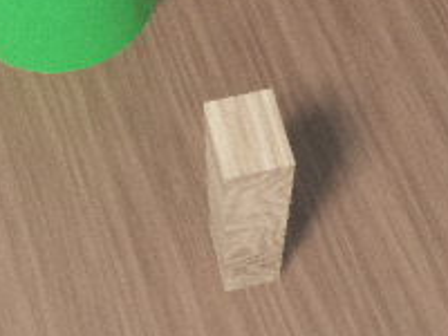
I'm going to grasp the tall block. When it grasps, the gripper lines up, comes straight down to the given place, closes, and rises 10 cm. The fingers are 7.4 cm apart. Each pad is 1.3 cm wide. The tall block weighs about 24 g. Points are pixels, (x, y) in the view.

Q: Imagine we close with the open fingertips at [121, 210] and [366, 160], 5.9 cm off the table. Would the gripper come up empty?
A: No
